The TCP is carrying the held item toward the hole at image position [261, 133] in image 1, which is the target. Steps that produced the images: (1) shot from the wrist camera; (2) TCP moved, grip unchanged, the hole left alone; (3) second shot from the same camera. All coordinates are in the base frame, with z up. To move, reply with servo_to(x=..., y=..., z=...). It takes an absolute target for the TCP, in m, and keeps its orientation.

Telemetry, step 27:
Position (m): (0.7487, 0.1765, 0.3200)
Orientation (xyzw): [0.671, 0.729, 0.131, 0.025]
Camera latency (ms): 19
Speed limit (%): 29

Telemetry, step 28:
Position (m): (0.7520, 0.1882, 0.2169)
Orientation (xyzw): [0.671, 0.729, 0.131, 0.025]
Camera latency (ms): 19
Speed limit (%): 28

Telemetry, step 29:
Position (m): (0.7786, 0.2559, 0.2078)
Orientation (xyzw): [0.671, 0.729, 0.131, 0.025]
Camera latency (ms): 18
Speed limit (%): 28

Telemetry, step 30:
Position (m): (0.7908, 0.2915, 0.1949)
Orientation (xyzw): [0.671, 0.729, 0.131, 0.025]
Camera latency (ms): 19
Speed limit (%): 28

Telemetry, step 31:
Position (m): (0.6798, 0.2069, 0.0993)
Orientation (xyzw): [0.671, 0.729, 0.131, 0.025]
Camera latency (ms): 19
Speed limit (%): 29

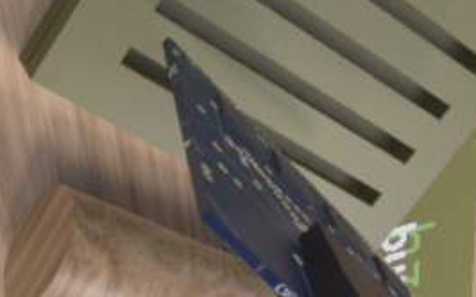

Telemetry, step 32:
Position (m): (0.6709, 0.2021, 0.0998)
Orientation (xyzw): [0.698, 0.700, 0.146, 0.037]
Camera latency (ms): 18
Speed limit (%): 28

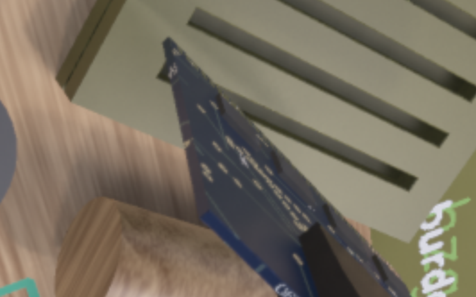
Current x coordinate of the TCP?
0.6709

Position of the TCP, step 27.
(0.7487, 0.1765, 0.3200)
